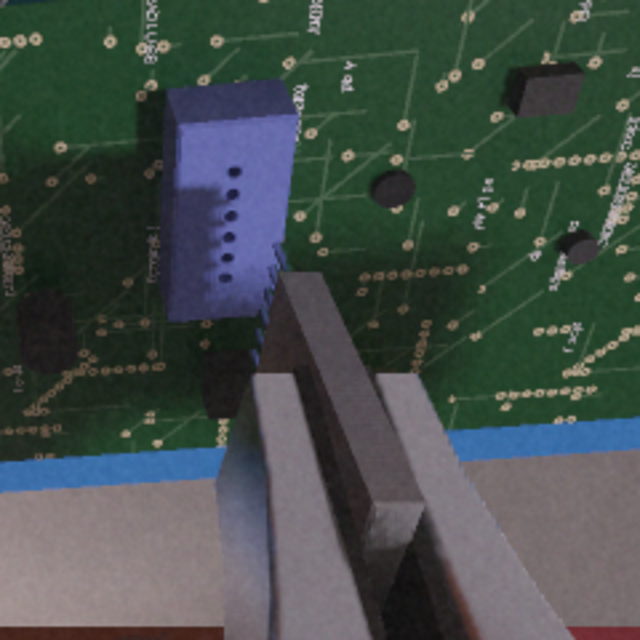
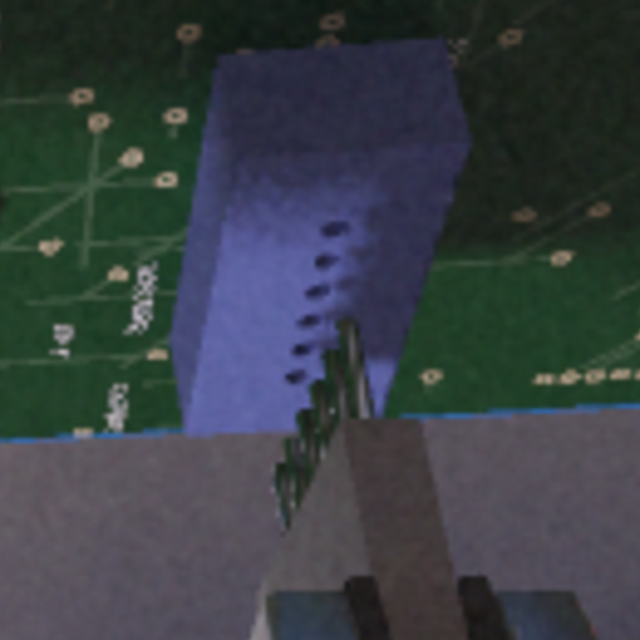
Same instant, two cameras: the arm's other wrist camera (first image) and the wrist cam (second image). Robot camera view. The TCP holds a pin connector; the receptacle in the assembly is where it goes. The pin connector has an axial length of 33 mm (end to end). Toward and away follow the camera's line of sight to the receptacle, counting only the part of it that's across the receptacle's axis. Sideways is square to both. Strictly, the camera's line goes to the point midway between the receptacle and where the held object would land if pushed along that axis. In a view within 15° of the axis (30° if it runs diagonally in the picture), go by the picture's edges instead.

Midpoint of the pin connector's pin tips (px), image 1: (265,301)
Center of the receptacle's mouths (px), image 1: (229,227)
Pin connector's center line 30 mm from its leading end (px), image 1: (357,545)
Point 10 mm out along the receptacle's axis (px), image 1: (251,290)
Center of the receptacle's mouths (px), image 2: (315,308)
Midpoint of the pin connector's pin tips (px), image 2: (311,399)
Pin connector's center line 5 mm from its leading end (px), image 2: (327,484)
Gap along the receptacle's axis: 8.0 mm
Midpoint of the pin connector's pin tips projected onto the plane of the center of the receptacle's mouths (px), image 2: (286,273)
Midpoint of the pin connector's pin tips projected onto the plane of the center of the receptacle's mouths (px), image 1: (247,252)
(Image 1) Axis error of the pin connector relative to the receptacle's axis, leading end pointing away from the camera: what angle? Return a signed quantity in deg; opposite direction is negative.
1.3
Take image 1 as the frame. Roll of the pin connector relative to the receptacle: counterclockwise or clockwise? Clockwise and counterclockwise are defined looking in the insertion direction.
Clockwise
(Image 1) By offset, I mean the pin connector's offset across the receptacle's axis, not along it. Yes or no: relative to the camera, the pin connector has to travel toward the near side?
Yes
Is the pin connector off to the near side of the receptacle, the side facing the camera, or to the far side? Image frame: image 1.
far
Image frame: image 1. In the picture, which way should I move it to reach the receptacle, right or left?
left
